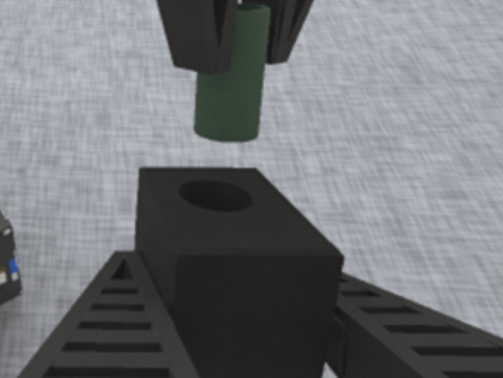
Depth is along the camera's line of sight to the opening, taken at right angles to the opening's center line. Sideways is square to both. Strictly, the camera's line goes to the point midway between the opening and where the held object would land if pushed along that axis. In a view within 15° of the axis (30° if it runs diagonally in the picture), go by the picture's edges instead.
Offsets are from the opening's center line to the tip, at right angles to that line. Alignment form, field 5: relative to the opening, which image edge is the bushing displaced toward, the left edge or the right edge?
Right edge
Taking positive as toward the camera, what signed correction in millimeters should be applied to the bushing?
+12.8 mm
